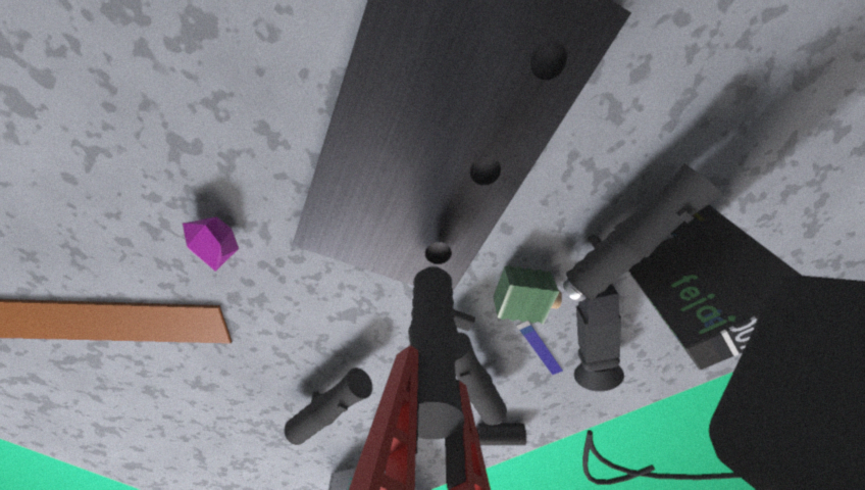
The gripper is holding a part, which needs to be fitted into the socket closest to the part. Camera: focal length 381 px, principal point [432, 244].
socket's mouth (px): [438, 253]
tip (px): [432, 275]
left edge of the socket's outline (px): [424, 254]
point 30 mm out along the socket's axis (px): [440, 293]
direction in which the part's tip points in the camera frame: [0.00, -0.54, 0.84]
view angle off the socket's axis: 35.6°
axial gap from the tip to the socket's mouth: 11 mm
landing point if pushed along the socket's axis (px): [432, 261]
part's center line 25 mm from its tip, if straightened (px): [434, 311]

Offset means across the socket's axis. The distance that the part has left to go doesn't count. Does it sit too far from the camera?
Yes.

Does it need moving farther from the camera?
No.

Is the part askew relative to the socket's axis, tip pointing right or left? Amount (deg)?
1.4° right

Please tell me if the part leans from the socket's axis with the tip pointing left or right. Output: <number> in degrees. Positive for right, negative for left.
1.4

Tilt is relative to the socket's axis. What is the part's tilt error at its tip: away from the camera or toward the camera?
The tip is off by 1.8° away from the camera.
